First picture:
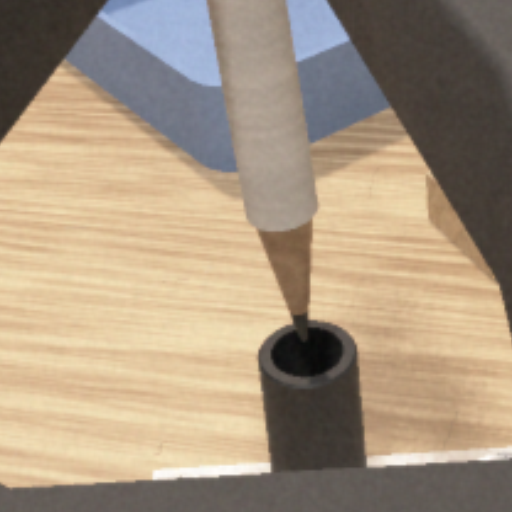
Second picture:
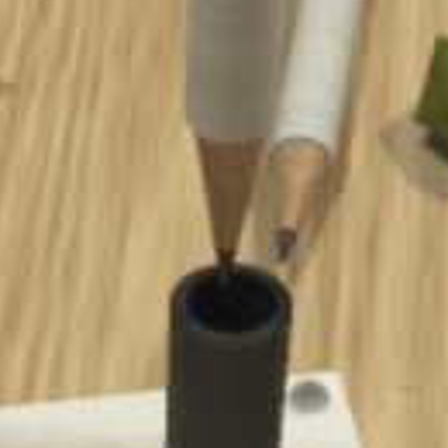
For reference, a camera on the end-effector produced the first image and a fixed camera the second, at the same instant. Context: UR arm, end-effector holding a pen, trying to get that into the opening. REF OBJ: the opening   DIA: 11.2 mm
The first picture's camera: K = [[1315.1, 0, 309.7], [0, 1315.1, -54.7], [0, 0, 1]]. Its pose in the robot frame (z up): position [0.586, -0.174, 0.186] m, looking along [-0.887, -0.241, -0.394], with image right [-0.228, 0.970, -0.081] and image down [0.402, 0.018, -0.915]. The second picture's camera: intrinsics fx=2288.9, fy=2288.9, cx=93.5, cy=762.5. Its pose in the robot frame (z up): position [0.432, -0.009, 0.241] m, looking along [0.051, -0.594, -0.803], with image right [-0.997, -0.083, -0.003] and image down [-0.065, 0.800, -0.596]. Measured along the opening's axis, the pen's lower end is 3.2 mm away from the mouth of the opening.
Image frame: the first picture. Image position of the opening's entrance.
(307, 351)

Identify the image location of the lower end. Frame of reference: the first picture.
(304, 339)

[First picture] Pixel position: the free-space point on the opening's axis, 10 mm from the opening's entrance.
(301, 298)

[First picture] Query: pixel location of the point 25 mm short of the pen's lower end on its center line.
(280, 200)

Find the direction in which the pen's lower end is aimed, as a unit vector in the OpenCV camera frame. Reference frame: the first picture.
[0.13, 0.91, 0.39]

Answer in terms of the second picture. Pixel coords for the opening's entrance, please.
(231, 302)

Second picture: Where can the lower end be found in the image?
(224, 281)

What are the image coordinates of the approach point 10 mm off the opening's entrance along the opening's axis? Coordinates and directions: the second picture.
(235, 238)

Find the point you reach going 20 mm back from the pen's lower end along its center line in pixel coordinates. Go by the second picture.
(230, 141)

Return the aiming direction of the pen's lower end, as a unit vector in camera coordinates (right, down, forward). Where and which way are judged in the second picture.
[0.01, 0.64, 0.77]

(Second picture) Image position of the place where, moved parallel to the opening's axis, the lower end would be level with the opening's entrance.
(223, 301)

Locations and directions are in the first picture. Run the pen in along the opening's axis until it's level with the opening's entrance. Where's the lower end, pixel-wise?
(305, 356)

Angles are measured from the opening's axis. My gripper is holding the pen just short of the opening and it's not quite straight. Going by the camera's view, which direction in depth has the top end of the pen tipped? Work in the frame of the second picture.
Away from the camera

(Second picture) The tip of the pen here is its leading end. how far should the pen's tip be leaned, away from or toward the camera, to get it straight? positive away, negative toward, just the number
+3°

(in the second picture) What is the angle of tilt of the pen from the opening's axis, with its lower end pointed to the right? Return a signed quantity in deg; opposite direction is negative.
1
